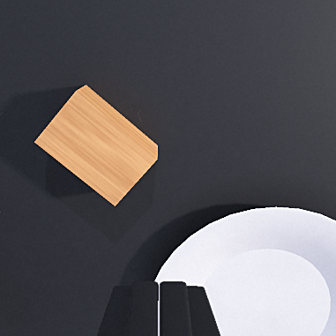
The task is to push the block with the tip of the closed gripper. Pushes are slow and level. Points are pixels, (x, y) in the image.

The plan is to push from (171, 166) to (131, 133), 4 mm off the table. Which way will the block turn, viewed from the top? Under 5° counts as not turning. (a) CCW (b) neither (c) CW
a
